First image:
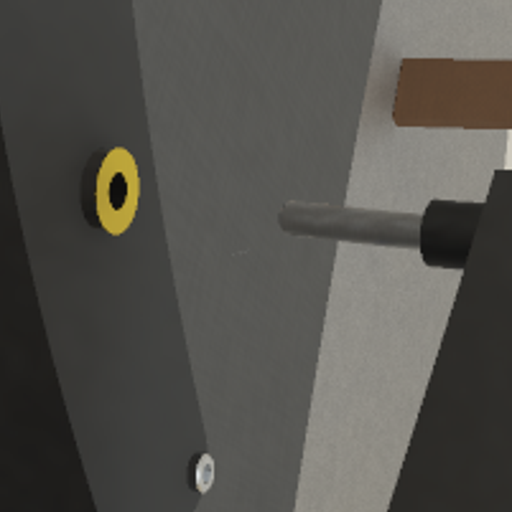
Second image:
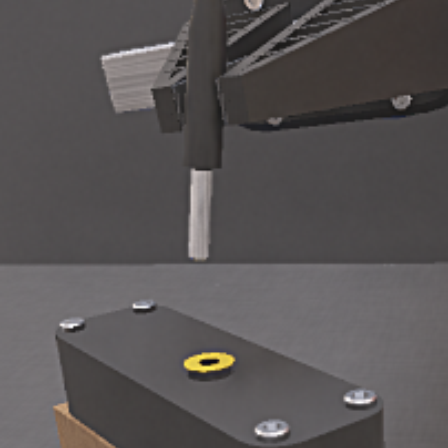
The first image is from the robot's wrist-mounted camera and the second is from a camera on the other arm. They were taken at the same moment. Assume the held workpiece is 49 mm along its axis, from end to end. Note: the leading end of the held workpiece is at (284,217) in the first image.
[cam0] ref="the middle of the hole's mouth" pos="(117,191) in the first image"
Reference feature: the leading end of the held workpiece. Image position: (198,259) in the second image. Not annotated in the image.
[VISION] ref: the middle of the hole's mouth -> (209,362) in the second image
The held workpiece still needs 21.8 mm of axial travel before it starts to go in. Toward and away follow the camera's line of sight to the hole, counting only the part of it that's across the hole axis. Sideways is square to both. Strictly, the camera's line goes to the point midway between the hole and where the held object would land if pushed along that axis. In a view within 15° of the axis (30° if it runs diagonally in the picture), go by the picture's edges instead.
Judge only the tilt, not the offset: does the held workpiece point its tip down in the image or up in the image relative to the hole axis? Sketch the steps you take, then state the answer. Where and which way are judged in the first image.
Tip at (284,217)
20 mm back along its center line: (450,234)
If it were straight, that would be at (458,228)
The difference has a component of 6.3 px down in the image
At about 9.09 px/mm, that's 6.3 / 9.09 = 0.7 mm
Its back end leans asin(0.7 / 20) = 2° that way, so its tip points up in the image
Answer: up
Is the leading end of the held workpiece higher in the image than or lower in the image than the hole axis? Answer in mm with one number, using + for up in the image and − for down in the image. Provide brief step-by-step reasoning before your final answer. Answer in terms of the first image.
Tip at (284,217), hole at (117,191)
Gap along the axis ≈ 21.8 mm
Pushed straight in, it lands at (116,199)
Its miss has a component of 8.7 px down in the image
Scale that way ≈ 8.17 px/mm
Offset = 8.7 / 8.17 = 1.1 mm
Answer: -1.1
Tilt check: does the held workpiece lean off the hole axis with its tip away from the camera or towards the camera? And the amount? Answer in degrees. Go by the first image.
away, 8°
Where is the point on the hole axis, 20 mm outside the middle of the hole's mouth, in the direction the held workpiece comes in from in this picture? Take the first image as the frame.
(270,206)
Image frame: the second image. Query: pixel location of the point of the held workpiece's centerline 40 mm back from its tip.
(207,43)
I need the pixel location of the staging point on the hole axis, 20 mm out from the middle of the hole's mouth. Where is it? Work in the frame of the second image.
(199,269)
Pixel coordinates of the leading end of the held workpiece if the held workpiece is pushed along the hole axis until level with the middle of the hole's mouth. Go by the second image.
(208,360)
